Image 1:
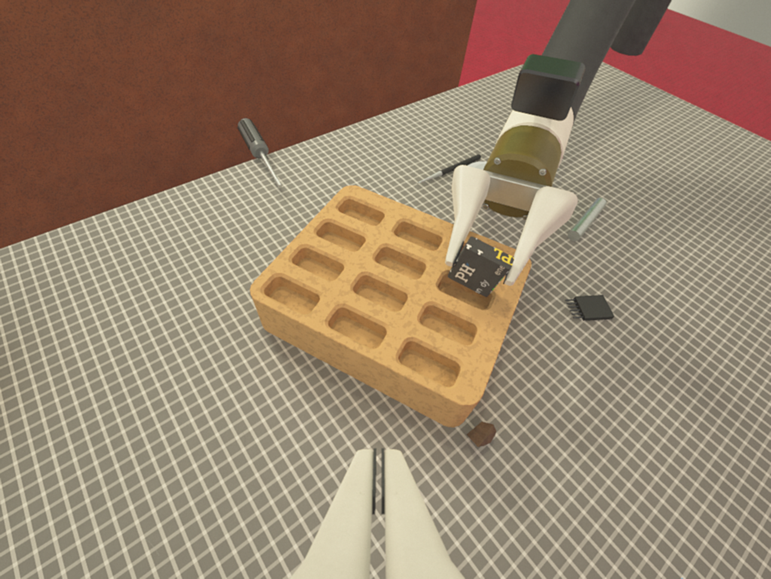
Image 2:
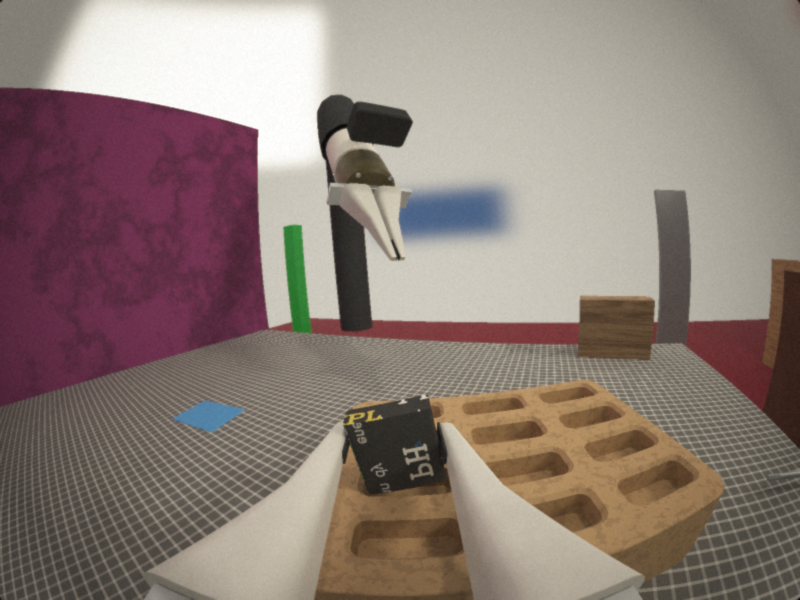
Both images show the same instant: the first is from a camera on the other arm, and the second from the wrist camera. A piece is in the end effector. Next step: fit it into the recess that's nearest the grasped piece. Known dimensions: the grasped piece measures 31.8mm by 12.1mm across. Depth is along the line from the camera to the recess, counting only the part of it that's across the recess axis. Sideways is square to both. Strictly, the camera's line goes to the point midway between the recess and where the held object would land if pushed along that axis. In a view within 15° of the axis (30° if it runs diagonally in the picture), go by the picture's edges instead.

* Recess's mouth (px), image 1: (465, 289)
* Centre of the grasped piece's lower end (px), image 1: (469, 281)
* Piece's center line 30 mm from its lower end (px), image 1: (487, 256)
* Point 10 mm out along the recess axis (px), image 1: (469, 281)
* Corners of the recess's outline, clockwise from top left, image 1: (445, 270), (494, 291), (486, 310), (436, 287)
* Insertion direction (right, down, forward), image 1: [-0.07, 0.59, 0.81]
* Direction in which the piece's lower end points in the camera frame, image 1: [-0.21, 0.52, 0.83]
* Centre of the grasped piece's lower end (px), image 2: (406, 479)
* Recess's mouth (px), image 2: (407, 478)
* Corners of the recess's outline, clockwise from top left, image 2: (366, 466), (450, 463), (455, 489), (360, 493)
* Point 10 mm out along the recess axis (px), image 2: (406, 461)
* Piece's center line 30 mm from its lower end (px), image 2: (389, 420)
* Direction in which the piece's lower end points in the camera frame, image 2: [0.23, 0.97, 0.12]
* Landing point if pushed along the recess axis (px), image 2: (407, 486)
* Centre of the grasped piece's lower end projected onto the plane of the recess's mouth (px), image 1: (468, 284)
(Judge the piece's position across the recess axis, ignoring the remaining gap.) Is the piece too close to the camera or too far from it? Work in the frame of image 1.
Too far
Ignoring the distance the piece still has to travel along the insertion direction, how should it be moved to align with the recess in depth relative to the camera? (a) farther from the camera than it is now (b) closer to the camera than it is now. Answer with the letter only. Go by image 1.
b
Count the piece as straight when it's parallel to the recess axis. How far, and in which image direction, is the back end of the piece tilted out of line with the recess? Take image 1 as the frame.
9° to the right
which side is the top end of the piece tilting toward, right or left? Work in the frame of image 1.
right
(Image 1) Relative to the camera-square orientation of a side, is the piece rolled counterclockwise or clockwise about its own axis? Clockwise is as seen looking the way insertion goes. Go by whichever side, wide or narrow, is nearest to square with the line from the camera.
Counterclockwise
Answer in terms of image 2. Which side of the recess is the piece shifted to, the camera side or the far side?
The camera side, 5.0 mm.
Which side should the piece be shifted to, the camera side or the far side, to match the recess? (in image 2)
The far side, 5.0 mm.
